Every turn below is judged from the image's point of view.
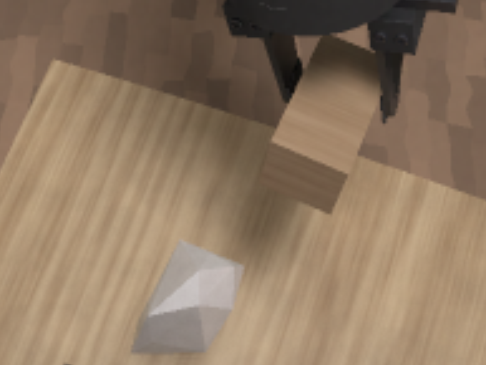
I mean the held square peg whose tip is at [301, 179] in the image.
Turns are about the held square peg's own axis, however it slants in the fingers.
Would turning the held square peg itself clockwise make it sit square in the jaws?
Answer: no

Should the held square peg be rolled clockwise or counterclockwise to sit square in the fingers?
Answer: counterclockwise
